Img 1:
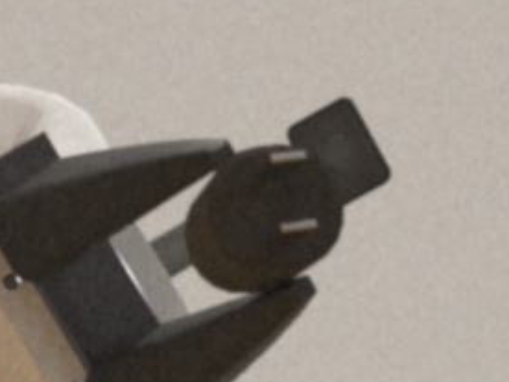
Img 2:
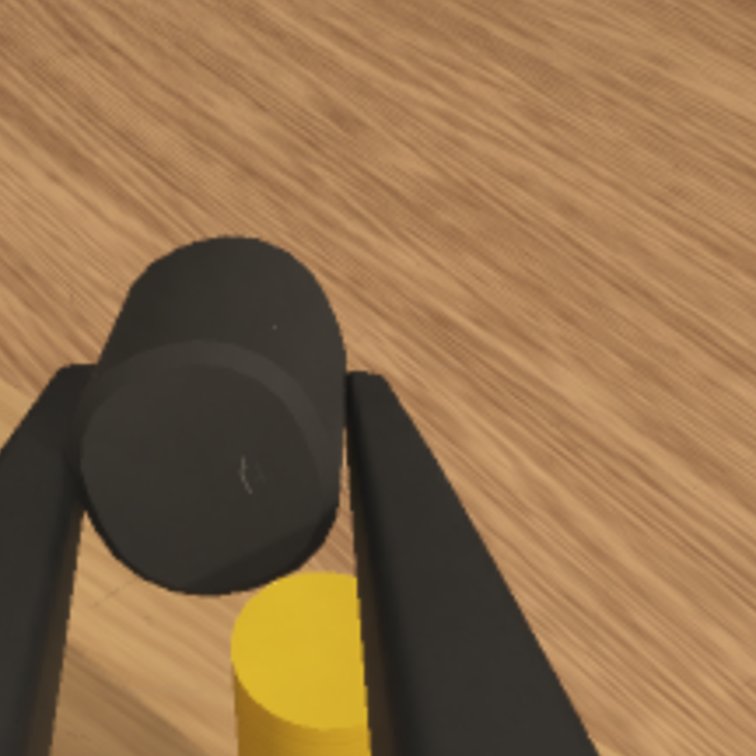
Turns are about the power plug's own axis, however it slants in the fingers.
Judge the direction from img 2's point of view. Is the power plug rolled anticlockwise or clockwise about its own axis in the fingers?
anticlockwise

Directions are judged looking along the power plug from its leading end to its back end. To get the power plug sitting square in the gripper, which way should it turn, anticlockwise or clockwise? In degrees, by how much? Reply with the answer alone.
anticlockwise, 24 deg

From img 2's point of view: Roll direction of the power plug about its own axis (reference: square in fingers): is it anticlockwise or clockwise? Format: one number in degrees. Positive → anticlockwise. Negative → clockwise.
24
